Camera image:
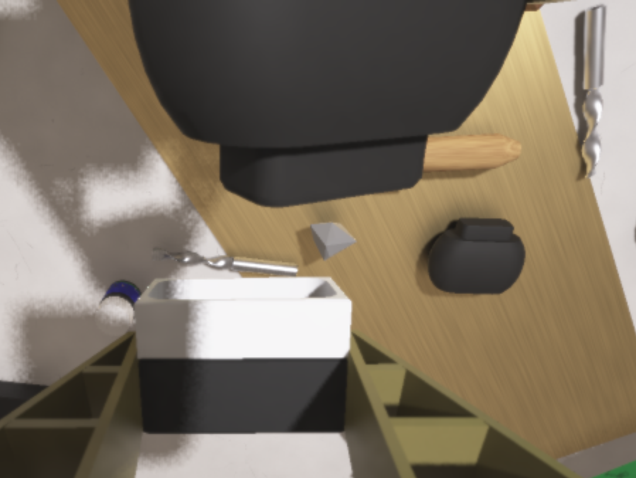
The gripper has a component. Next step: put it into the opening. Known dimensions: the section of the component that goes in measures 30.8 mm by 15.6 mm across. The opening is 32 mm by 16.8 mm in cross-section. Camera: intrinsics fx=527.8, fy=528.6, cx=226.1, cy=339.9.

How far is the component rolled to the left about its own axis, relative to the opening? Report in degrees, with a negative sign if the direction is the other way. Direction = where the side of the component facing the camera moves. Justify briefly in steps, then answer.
Across its leading end, its midline runs from (240, 197) to (389, 176)
Matched to the opening, that would run from (228, 184) to (413, 187)
So it's rolled about 30° to the right
Final answer: -30

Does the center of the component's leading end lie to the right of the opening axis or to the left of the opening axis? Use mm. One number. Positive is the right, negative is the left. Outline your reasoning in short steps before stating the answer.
Leading end at (320, 186), opening at (241, 288)
Gap along the axis ≈ 17.3 mm
Pushed straight in, it lands at (316, 292)
Its miss has a component of 74.7 px to the right
Scale that way ≈ 5.8 px/mm
Offset = 74.7 / 5.8 = 12.9 mm
Final answer: 12.9

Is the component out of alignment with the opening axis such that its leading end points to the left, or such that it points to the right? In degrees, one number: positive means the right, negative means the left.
-3

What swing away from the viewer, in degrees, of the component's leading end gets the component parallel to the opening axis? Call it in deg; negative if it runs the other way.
-12

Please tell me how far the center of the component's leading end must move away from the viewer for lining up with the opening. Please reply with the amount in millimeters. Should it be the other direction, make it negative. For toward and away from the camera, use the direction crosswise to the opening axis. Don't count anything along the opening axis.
3.7

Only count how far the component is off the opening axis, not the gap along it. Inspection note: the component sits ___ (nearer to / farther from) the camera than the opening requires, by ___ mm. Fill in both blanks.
Nearer to, 3.7 mm
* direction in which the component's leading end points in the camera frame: [-0.01, 0.87, 0.50]
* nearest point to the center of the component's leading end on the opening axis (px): (241, 186)
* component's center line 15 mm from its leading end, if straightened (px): (324, 82)
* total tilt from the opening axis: 12 degrees
